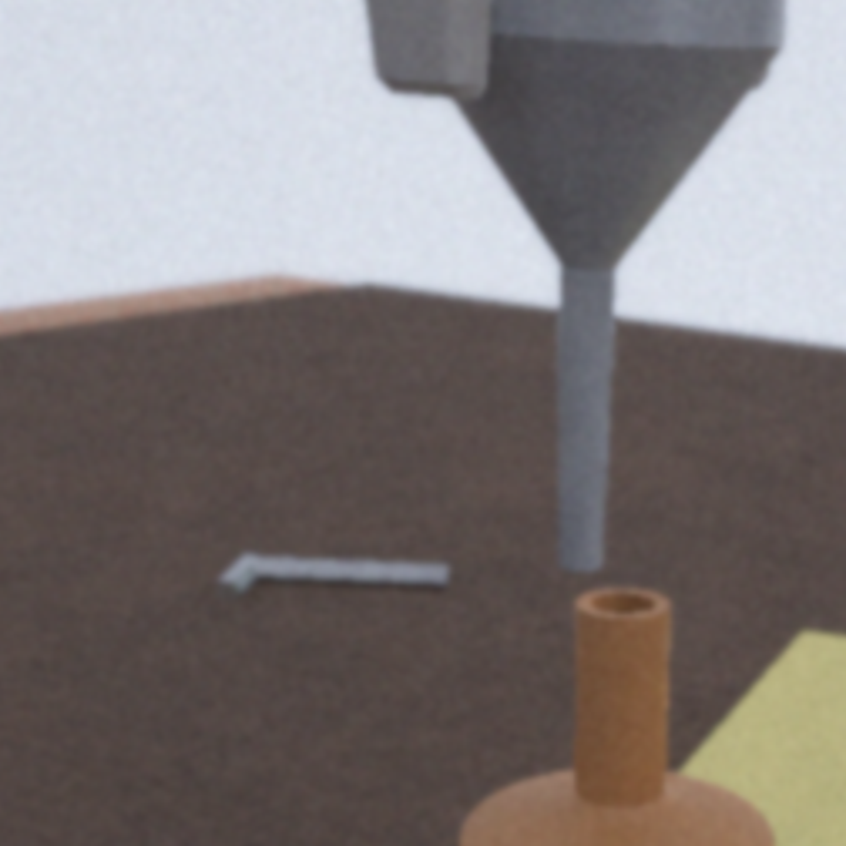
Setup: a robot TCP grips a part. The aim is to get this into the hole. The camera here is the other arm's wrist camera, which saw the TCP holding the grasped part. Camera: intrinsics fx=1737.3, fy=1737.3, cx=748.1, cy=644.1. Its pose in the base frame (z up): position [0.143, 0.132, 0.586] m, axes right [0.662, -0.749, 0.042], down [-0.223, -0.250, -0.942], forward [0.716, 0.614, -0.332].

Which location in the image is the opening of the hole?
[623, 603]
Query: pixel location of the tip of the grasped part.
[580, 564]
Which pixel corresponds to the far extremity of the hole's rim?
[623, 593]
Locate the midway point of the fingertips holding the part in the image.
[589, 91]
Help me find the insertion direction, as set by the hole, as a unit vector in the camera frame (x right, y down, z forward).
[-0.04, 0.94, 0.33]
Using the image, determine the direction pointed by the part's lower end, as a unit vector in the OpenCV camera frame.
[-0.06, 0.93, 0.35]
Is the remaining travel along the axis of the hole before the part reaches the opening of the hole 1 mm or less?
no
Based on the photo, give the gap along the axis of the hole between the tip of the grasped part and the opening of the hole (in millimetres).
8.2 mm
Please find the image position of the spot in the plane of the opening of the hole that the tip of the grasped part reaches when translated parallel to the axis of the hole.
[579, 629]
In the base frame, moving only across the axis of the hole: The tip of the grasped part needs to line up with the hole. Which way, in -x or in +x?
+x
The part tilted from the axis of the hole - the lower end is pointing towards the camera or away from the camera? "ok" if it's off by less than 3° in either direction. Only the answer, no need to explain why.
ok
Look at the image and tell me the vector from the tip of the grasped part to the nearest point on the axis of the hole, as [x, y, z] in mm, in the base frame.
[10.9, 3.6, 0.0]
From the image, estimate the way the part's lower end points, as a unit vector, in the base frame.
[0.01, 0.03, -1.00]
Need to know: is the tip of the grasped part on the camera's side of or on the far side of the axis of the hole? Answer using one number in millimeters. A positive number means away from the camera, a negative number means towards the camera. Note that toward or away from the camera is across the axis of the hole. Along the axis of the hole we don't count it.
-10.2
